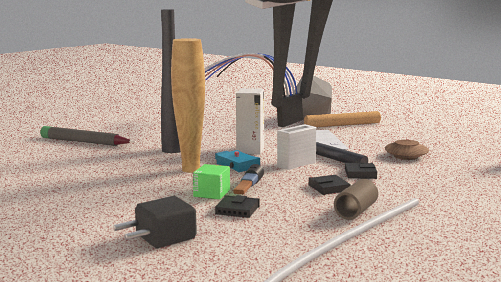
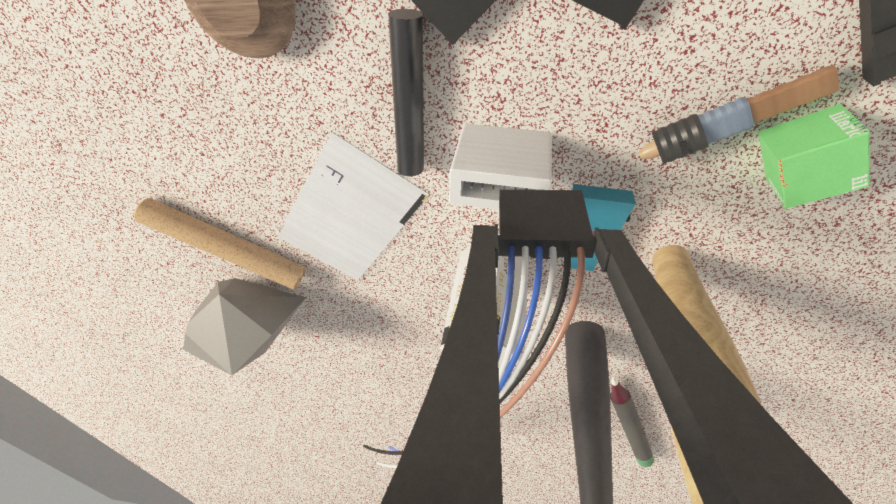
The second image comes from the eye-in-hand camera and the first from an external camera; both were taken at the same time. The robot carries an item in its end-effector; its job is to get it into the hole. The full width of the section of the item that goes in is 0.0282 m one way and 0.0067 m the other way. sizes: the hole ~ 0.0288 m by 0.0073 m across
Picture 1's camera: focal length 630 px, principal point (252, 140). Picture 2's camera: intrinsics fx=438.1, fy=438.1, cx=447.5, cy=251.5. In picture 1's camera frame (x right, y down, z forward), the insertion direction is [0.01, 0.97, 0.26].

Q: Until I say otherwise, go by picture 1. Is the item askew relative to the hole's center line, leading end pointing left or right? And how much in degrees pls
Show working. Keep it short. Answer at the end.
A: Leading end at (290, 123)
20 mm back along its center line: (289, 102)
If it were straight, that would be at (291, 102)
The difference has a component of 1.4 px left
At about 1.07 px/mm, that's 1.4 / 1.07 = 1.3 mm
Its rear end leans asin(1.3 / 20) = 4° that way, so its leading end points right
So: Right, 4°
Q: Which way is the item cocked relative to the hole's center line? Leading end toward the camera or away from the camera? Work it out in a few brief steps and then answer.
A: If it were straight, the item would be seen about 77° from end-on
It's seen about 73° from end-on
Its rear end leans 77 - 73 = 4° toward the camera, so its leading end points away from the camera
So: Away
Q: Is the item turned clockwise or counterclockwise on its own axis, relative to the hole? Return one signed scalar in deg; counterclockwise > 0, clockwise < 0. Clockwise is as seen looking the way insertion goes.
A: 4
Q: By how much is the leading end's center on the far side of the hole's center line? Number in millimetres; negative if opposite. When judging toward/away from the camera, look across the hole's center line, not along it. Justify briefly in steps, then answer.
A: Picture 1: leading end at (290, 123), hole at (296, 128)
Picture 2: leading end at (539, 197), hole at (498, 192)
Let g be the gap along the axis, d the offset away from picture 1's camera, and s the offset to the right in picture 1
s ≈ -6.0 mm
In picture 1 it looks 5.0 mm out along the axis: 0.97 g + 0.24 d = 5.0
In picture 2 it looks 14.6 mm across the axis (right is positive): -0.68 d - 0.73 s = 14.6
Solving: g = 8.9 mm, d = -15.0 mm
So: -15.0
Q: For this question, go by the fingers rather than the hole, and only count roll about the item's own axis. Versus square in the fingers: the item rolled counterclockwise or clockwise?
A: Counterclockwise
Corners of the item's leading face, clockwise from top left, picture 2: (499, 189), (581, 189), (578, 204), (498, 204)
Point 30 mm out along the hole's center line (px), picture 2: (490, 245)
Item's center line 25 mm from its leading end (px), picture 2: (545, 245)
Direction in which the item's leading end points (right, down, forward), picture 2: [0.08, -0.69, 0.72]
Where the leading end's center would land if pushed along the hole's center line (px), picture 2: (539, 182)
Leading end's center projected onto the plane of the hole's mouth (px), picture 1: (290, 132)
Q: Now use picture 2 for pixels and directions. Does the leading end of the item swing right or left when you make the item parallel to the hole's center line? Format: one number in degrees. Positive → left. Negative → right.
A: -5
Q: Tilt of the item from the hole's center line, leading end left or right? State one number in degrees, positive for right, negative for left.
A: -5
